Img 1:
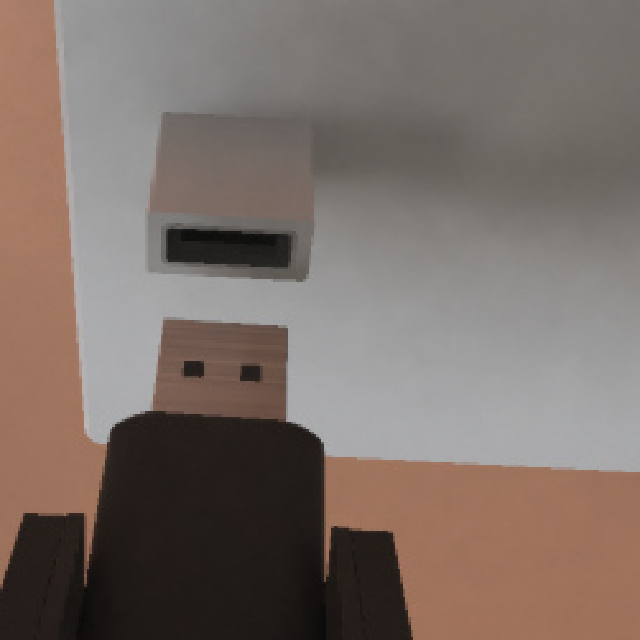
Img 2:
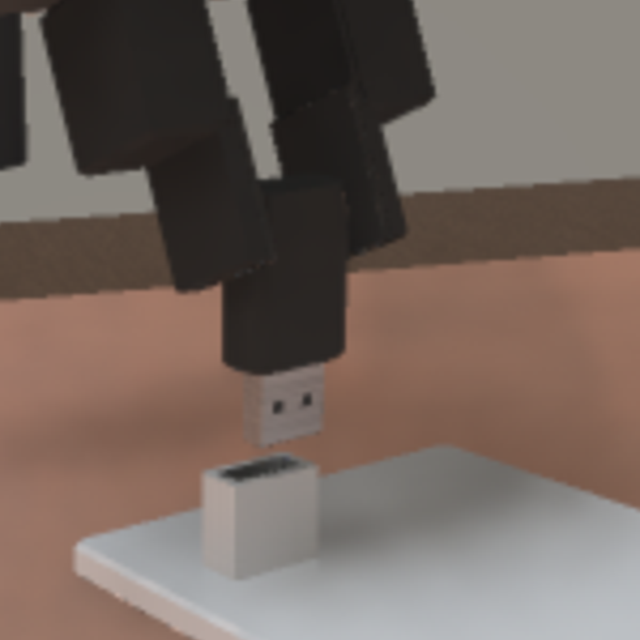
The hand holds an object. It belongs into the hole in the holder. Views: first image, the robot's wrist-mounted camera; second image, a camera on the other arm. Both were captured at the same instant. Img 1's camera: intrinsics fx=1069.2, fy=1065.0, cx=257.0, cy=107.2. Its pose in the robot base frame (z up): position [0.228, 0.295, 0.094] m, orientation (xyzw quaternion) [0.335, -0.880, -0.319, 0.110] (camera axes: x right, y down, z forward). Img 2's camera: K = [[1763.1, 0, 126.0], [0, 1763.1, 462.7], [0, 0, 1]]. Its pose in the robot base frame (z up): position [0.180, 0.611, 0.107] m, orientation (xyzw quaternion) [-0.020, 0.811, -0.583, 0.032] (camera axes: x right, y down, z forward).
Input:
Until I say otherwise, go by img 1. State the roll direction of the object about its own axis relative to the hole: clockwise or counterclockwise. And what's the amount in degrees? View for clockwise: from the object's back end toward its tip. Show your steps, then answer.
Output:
Across its tip, its midline runs from (163, 330) to (286, 338)
Matched to the hole, that would run from (163, 330) to (286, 338)
So it's rolled about 0°
Answer: 0°
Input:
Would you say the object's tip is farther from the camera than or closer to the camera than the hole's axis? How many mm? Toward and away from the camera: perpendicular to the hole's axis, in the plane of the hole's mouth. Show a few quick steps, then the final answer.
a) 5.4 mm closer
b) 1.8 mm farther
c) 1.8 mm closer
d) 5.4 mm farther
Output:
Img 1: tip at (225, 334), hole at (228, 247)
Img 2: tip at (282, 436), hole at (260, 468)
Let g be the gap along the axis, d the offset away from img 1's camera, and s the offset to the right in img 1
s ≈ 0.1 mm
In img 1 it looks 8.4 mm out along the axis: 0.73 g + 0.68 d = 8.4
In img 2 it looks 4.8 mm out along the axis: 0.95 g - 0.25 d + 0.2 s = 4.8
Solving: g = 6.5 mm, d = 5.4 mm
Answer: d
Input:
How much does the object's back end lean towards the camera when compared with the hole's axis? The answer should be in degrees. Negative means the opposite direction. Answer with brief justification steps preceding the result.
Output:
If it were straight, the object would be seen about 51° from end-on
It's seen about 54° from end-on
Its back end leans 54 - 51 = 3° farther from the camera, so its tip points closer to the camera
Answer: -3
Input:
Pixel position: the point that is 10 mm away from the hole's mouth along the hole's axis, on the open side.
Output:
(224, 328)
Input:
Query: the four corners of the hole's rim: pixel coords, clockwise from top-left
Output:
(166, 227), (293, 234), (289, 267), (165, 260)
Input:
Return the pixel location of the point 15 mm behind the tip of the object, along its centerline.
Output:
(214, 476)
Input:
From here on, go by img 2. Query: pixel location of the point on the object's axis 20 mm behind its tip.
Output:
(284, 306)
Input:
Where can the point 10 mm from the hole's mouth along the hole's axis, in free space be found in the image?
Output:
(259, 405)
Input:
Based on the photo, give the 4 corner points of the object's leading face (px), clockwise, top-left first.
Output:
(241, 440), (304, 423), (323, 431), (260, 448)
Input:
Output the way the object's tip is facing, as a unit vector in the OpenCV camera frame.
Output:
[0.02, 0.93, 0.36]
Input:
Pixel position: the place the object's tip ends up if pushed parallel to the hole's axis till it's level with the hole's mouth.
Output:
(282, 477)
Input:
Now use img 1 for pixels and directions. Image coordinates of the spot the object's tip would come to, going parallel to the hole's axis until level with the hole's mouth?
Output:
(227, 283)
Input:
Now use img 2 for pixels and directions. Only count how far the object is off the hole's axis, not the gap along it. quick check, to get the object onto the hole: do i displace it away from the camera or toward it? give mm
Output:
away from the camera, 4.1 mm
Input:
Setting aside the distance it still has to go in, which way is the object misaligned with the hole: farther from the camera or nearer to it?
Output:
Nearer
